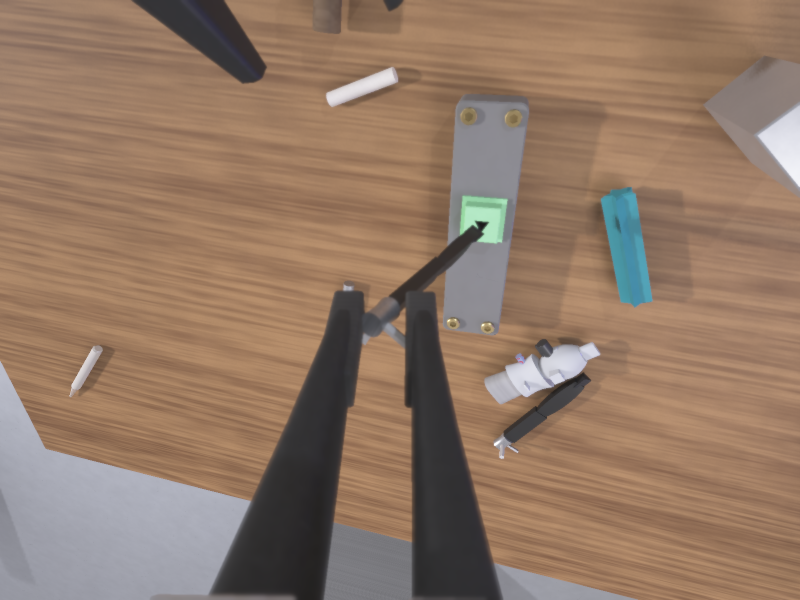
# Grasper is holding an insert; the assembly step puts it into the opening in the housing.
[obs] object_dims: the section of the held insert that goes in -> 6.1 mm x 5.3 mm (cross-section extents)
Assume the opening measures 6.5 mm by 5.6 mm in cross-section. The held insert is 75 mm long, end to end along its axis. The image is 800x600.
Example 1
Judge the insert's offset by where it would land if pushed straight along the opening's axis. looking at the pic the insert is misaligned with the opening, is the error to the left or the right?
to the left
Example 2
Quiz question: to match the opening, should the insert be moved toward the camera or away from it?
Away from it
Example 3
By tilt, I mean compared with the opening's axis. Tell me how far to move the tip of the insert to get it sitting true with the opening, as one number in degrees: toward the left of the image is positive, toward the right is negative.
18°
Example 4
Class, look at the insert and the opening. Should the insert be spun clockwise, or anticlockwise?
anticlockwise
